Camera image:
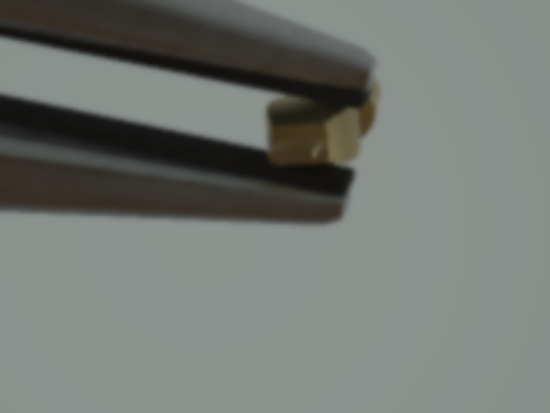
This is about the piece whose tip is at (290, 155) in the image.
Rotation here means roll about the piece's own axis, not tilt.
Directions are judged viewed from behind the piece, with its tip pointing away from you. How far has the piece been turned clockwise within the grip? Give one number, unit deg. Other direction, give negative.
15
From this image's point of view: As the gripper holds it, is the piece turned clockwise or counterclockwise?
counterclockwise
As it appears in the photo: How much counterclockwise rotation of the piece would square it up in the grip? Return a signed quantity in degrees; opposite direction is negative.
-15
